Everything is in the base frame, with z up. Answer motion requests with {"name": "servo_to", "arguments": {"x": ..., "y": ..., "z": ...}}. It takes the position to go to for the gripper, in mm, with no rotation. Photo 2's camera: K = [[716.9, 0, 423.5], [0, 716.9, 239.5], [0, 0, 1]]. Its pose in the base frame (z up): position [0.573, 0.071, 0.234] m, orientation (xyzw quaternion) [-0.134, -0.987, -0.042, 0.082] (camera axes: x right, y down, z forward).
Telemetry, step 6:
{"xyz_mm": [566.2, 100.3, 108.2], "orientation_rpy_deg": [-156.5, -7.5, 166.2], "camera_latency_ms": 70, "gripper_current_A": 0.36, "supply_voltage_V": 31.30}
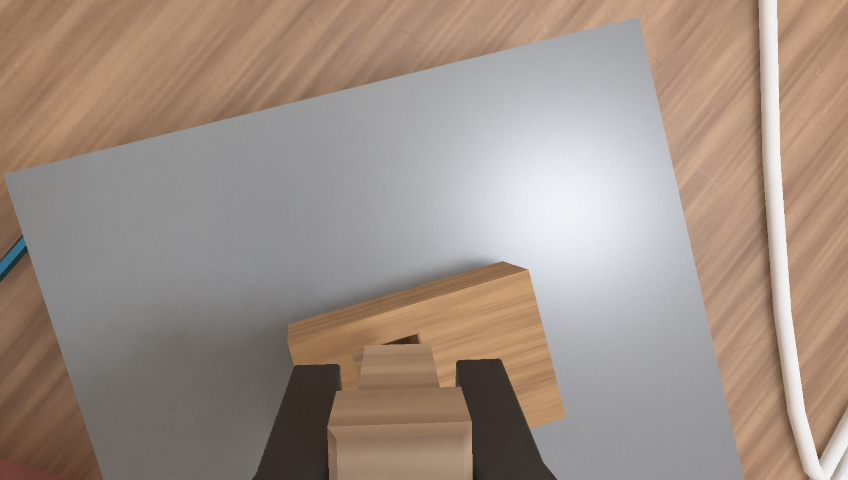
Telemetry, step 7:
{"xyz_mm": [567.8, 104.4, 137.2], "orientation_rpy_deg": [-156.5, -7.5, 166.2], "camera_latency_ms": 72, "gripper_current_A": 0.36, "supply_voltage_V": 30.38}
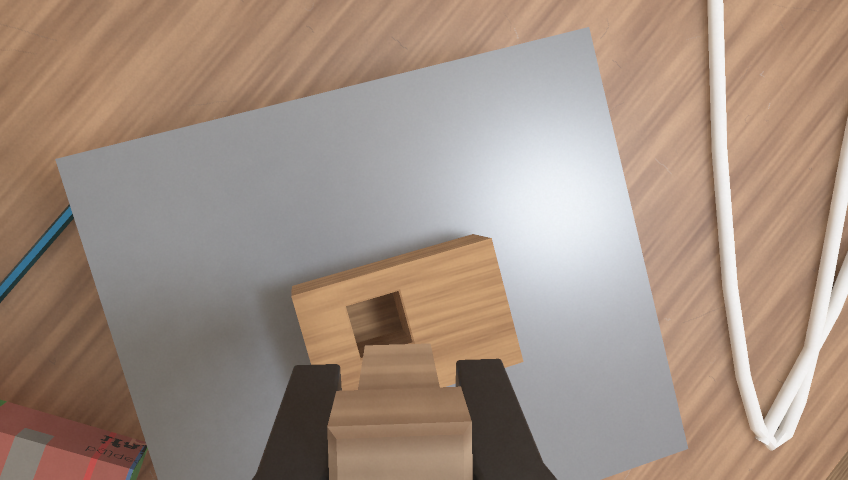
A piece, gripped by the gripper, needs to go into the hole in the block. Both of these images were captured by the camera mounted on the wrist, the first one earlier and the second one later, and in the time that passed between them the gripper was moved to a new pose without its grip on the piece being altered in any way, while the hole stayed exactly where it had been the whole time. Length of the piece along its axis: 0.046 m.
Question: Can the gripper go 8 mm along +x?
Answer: {"name": "servo_to", "arguments": {"x": 575.8, "y": 104.4, "z": 137.2}}

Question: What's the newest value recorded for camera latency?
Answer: 72 ms
